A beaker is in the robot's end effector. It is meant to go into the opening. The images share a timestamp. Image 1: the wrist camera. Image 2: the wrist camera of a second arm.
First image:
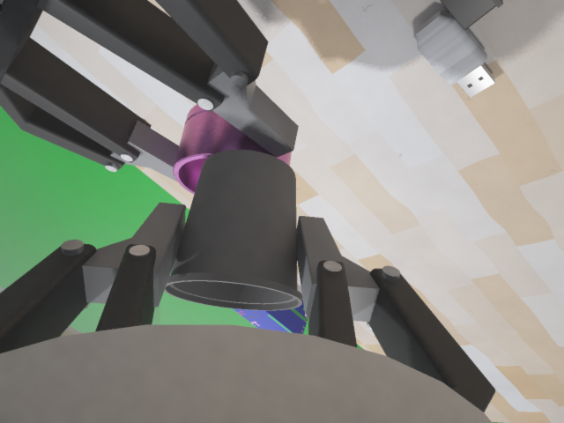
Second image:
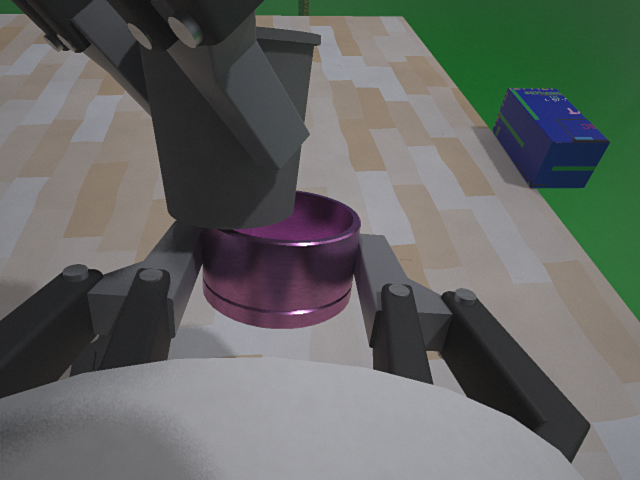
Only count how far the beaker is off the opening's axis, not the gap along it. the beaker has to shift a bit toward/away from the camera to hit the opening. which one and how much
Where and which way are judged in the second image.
away, 1 mm

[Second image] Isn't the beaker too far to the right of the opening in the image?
No

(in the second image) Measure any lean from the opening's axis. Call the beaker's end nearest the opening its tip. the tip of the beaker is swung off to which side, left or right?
right

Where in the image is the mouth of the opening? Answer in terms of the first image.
(230, 184)

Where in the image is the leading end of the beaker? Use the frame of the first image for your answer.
(249, 175)

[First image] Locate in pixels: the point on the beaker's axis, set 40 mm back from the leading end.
(233, 290)

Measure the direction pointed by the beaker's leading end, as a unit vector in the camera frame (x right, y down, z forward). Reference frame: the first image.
[0.08, -0.91, 0.40]

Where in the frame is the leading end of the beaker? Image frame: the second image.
(232, 207)

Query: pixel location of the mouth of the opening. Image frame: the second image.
(283, 211)

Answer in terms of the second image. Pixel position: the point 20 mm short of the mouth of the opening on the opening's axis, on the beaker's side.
(288, 137)

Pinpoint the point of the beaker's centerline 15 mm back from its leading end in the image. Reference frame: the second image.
(231, 150)

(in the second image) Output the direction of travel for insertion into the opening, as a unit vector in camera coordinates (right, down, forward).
[-0.10, 0.91, 0.39]

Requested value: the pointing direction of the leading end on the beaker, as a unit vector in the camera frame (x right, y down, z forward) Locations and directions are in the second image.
[-0.06, 0.92, 0.38]

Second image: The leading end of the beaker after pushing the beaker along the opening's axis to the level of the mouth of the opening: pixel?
(232, 210)

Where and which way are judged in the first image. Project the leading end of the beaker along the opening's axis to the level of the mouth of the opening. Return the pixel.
(249, 173)
